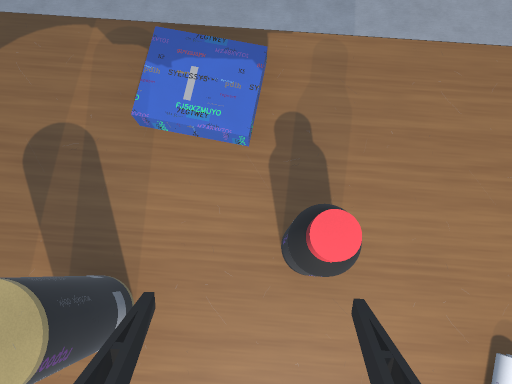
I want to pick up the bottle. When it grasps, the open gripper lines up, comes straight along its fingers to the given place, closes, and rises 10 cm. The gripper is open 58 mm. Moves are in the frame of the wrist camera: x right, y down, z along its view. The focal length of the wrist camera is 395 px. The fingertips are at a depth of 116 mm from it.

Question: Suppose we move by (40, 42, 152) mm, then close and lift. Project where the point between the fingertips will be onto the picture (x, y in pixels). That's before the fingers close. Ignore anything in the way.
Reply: (314, 301)

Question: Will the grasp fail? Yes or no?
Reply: Yes

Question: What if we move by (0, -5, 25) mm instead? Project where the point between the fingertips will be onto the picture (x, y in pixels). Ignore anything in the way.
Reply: (254, 269)

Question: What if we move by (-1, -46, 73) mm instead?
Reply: (252, 164)
